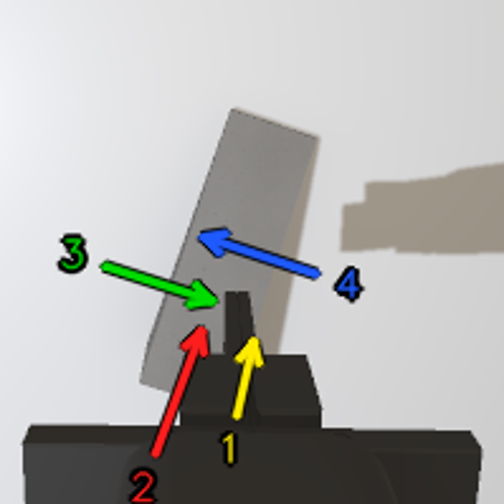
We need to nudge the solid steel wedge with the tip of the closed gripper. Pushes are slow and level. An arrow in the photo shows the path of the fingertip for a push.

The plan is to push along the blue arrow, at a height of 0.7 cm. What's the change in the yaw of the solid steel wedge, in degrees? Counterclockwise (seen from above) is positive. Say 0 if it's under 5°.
36
